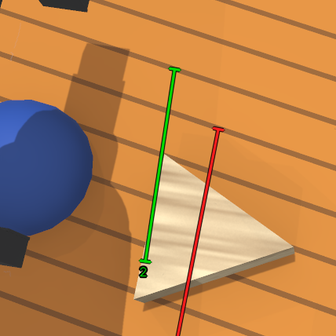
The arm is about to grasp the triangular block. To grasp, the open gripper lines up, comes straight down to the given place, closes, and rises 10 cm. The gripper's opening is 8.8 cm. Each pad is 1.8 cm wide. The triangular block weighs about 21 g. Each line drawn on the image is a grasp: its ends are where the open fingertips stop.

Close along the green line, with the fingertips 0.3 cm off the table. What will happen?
A finger hits the triangular block on the way in.
